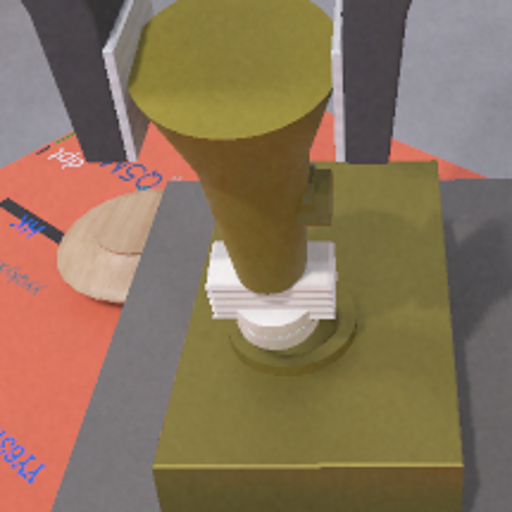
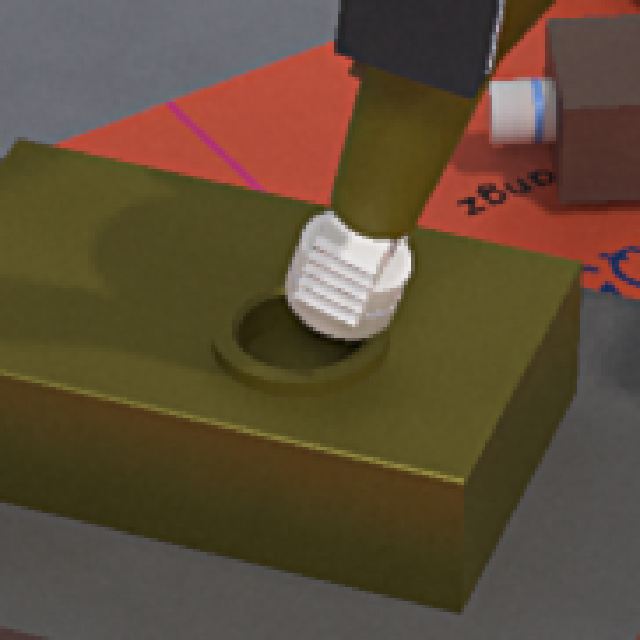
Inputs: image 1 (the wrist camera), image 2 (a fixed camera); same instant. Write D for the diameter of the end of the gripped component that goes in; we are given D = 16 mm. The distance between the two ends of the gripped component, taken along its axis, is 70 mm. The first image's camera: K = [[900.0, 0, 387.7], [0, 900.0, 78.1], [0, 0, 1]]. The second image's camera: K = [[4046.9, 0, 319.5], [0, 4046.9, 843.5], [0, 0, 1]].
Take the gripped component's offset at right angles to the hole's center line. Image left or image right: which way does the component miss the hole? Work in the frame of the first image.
Image left
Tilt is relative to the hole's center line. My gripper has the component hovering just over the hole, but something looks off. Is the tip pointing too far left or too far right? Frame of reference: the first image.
Too far right.
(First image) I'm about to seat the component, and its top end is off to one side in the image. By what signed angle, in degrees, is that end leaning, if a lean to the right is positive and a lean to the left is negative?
-2°
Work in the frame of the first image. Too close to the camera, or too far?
Too close.
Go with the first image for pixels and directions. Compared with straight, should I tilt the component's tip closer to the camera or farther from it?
Closer to the camera.
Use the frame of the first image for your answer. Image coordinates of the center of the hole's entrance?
[292, 317]
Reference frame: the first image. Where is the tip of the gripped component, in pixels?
[279, 312]
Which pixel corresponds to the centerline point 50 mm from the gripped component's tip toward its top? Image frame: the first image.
[251, 148]
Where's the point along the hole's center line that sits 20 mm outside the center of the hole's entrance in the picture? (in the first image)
[286, 240]
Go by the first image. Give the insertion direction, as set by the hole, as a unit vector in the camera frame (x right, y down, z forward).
[0.01, 0.87, 0.50]
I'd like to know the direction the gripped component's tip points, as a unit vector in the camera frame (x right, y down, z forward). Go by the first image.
[0.00, 0.68, 0.73]
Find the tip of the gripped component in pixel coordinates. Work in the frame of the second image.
[338, 300]
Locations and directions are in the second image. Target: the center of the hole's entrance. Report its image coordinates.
[300, 326]
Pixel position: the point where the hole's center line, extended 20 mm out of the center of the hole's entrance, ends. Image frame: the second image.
[298, 214]
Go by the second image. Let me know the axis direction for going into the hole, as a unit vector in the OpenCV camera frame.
[0.01, 0.70, 0.71]
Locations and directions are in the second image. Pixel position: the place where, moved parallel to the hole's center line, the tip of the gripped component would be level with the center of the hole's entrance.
[338, 342]
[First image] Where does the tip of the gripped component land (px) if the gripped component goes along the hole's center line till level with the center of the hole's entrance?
[282, 341]
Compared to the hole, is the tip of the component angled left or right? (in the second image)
Left.
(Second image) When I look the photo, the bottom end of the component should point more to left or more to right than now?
right
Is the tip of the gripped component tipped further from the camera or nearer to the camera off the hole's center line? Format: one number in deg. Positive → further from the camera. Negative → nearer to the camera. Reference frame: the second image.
6
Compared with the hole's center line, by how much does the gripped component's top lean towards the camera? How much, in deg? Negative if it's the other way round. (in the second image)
6
